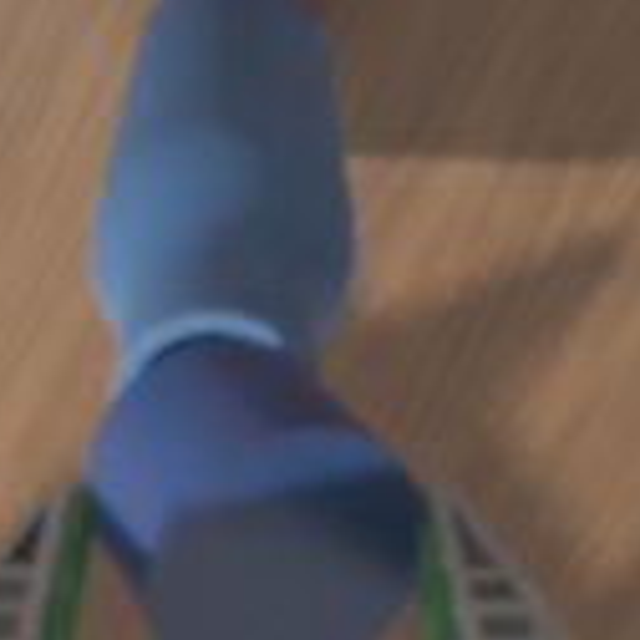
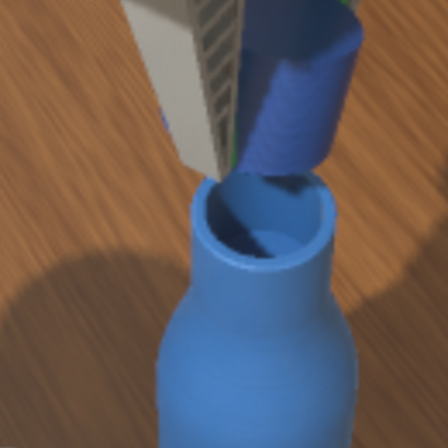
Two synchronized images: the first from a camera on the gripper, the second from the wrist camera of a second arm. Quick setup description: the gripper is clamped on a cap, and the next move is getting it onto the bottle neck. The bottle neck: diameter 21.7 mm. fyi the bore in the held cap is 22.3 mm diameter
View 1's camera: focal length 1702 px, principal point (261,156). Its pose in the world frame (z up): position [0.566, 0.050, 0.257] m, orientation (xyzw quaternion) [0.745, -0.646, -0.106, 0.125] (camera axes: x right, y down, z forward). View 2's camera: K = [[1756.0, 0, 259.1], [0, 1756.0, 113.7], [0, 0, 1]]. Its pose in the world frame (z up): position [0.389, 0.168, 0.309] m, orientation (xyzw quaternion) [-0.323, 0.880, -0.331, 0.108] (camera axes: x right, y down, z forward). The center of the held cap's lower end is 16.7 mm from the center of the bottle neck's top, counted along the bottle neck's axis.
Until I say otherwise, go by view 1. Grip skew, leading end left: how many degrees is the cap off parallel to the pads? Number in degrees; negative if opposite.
22
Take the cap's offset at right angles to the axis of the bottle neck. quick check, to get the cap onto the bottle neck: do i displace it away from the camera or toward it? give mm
away from the camera, 3.4 mm
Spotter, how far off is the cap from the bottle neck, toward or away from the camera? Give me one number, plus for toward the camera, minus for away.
+3.4 mm
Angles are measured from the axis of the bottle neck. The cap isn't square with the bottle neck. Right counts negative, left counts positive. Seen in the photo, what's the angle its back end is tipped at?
-22°
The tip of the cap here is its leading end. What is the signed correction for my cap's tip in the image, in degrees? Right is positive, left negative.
22°
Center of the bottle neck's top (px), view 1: (215,410)
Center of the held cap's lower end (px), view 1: (211,462)
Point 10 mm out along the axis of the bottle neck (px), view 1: (212,459)
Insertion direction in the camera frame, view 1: [0.00, -0.32, 0.95]
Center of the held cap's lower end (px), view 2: (246,127)
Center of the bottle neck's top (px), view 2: (264,209)
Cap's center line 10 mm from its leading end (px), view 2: (262,67)
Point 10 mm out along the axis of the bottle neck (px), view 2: (265,167)
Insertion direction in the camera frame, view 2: [-0.02, 0.65, 0.76]
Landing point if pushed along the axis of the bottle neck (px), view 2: (244,199)
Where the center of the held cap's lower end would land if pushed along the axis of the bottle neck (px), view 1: (215,380)
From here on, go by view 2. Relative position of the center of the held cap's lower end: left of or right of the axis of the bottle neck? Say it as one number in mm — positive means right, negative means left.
-2.9
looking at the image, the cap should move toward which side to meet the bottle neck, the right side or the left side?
the right side
